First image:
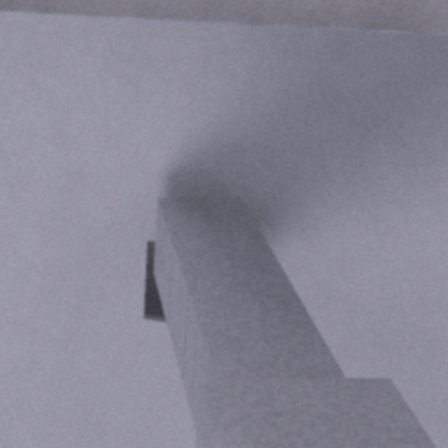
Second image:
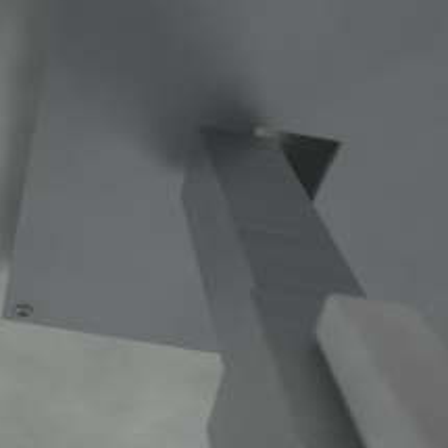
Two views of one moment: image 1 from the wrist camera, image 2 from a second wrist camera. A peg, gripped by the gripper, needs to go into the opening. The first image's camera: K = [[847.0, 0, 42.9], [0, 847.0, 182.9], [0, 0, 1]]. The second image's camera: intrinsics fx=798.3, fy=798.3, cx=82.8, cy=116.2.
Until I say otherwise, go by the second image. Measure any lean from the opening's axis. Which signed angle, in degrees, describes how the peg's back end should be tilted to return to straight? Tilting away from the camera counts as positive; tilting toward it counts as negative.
+16°
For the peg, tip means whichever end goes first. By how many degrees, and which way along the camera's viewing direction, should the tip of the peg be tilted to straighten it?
16° toward the camera
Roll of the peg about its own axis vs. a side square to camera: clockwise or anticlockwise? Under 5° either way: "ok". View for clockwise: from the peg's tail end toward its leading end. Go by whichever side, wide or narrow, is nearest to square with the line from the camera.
clockwise
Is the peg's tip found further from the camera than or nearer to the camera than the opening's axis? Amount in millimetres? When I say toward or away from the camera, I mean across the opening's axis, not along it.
nearer, 7 mm
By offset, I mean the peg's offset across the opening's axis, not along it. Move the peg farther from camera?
Yes
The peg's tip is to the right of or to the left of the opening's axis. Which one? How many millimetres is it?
left, 12 mm
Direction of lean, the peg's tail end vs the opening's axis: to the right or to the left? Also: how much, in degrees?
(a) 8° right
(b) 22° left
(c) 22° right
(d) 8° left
a
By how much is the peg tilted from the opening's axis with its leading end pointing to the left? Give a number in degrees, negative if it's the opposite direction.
8
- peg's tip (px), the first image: (196, 234)
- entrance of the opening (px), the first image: (188, 286)
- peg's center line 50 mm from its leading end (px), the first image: (254, 377)
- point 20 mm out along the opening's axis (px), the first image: (173, 332)
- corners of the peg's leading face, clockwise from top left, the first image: (157, 196), (240, 196), (234, 271), (153, 271)
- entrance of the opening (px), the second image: (285, 166)
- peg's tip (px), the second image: (226, 166)
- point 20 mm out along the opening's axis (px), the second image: (299, 233)
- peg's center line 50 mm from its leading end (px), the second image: (280, 301)
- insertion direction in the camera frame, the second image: [0.06, -0.62, 0.79]
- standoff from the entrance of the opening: 5 mm
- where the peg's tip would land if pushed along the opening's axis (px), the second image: (224, 151)
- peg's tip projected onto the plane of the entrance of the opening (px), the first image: (199, 225)
